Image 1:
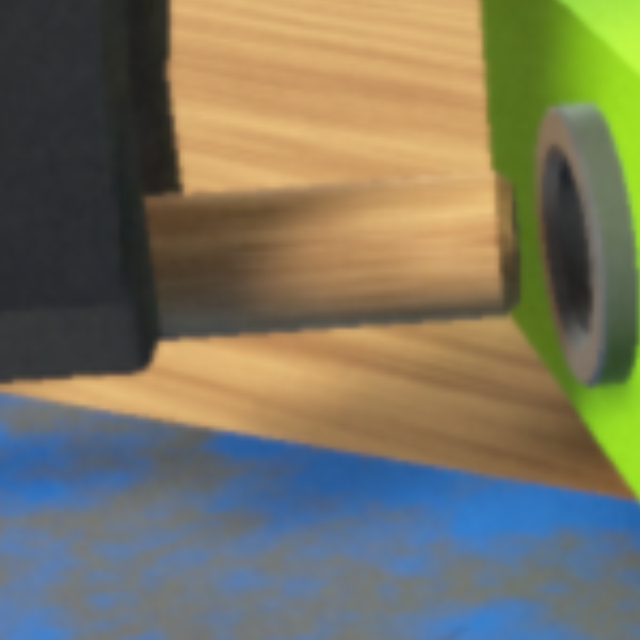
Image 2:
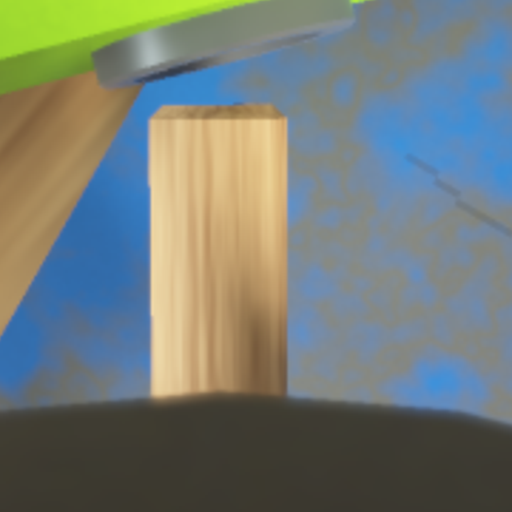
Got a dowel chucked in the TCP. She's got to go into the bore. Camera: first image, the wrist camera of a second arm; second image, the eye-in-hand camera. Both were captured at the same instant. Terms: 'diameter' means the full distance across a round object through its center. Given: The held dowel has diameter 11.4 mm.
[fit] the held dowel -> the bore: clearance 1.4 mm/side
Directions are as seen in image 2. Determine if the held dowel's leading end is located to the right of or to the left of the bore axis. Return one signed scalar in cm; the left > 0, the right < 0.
0.18
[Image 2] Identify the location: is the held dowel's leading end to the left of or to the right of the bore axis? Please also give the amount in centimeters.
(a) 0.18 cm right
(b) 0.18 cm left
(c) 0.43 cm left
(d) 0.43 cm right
b
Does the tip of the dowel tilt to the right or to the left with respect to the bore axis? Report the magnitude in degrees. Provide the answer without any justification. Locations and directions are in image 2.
14 degrees right
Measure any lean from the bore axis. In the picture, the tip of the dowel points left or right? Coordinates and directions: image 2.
right
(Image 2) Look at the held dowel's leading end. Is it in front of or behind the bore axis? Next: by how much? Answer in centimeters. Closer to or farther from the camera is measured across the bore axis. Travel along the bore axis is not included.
0.04 cm in front
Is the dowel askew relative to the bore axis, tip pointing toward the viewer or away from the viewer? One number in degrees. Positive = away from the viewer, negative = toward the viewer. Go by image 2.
-1
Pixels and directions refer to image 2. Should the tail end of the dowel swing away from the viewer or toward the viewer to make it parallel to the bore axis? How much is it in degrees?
1 degree toward
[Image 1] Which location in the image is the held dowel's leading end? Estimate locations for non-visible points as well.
[516, 242]
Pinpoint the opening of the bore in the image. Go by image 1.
[566, 247]
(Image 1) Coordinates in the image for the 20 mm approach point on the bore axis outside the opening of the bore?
[313, 281]
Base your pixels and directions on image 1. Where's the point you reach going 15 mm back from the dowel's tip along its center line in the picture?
[325, 256]
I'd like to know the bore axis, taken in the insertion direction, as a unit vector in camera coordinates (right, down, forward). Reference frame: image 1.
[0.98, -0.14, 0.15]
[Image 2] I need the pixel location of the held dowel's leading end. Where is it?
[217, 104]
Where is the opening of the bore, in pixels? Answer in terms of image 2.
[227, 57]
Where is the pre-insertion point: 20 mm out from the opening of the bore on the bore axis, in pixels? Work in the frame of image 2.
[286, 289]
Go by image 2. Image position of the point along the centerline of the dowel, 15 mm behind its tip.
[219, 283]
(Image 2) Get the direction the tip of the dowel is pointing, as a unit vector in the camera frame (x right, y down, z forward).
[-0.01, -1.00, -0.08]
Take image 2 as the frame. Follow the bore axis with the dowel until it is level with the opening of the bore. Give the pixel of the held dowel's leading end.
[207, 62]
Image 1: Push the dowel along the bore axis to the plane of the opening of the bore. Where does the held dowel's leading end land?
[560, 237]
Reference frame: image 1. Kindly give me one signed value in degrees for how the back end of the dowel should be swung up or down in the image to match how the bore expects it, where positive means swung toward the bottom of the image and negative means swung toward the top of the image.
+3°
